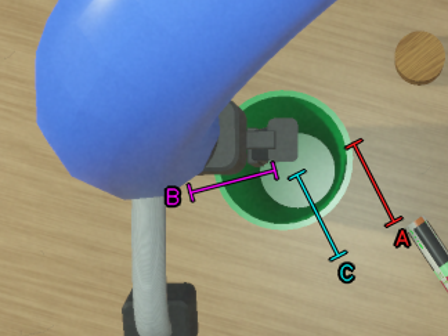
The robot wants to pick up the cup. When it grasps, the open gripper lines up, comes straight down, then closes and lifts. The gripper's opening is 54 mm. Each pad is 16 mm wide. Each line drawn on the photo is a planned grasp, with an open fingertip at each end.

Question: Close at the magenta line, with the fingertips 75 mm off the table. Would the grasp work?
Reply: Yes.
